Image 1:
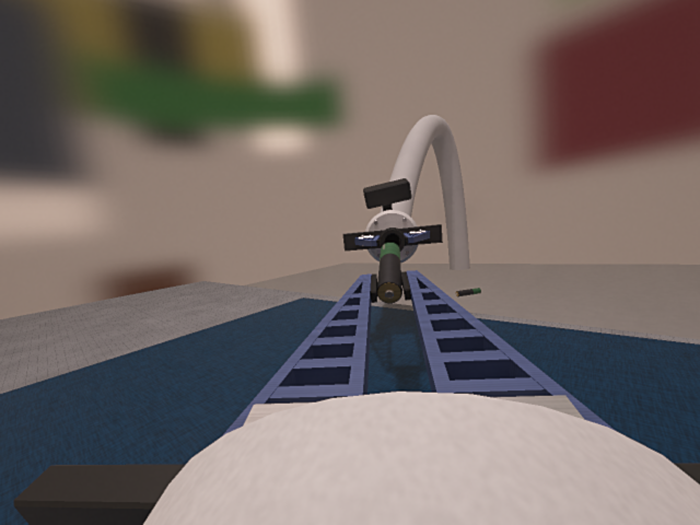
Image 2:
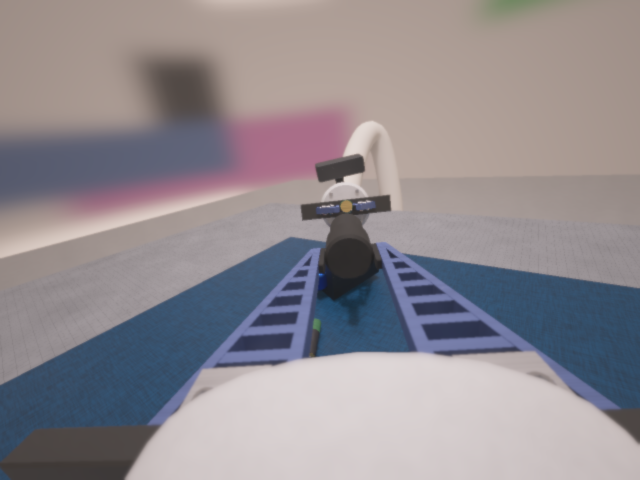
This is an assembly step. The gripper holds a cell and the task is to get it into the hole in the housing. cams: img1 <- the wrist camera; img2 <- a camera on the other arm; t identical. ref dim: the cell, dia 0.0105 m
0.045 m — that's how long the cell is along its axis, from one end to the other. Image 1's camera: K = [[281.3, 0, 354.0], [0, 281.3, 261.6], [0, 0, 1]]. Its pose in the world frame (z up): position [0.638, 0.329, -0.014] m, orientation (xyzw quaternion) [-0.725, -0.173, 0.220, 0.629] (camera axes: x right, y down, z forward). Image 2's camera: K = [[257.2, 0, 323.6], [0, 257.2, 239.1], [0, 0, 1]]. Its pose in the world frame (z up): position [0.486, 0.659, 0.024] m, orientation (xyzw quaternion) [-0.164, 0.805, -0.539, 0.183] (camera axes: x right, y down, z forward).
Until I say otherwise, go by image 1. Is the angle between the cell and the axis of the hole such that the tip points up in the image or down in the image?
up
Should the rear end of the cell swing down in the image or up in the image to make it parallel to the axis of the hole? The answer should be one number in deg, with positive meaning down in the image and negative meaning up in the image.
-18
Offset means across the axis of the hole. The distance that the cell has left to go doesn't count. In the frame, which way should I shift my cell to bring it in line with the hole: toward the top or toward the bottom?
top
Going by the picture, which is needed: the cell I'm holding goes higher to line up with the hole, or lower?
higher
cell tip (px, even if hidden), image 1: (390, 251)
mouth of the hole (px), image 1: (392, 242)
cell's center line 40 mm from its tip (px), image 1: (389, 288)
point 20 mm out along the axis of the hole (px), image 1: (392, 243)
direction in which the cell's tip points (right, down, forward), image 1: [0.12, -0.42, 0.90]
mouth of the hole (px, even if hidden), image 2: (346, 229)
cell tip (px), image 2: (346, 206)
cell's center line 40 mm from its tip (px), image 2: (347, 209)
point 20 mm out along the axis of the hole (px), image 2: (345, 219)
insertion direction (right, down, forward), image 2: [-0.05, 0.36, -0.93]
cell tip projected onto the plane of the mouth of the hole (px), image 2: (349, 231)
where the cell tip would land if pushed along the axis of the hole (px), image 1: (390, 244)
